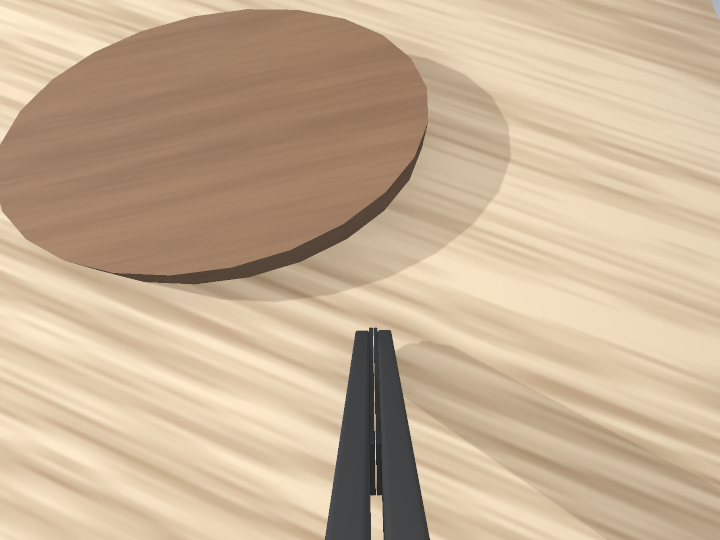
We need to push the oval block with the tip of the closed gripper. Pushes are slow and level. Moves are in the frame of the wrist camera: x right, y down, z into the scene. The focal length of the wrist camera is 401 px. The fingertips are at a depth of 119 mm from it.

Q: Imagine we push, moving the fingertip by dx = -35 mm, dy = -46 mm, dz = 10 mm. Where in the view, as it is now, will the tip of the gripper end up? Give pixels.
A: [262, 198]

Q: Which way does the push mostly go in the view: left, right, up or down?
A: up

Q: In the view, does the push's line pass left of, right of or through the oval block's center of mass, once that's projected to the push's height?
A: Through it

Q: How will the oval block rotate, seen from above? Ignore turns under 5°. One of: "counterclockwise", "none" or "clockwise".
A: none

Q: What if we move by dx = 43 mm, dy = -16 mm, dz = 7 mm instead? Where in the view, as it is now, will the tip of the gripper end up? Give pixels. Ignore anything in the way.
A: [509, 293]

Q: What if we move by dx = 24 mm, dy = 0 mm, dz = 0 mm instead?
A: [453, 348]
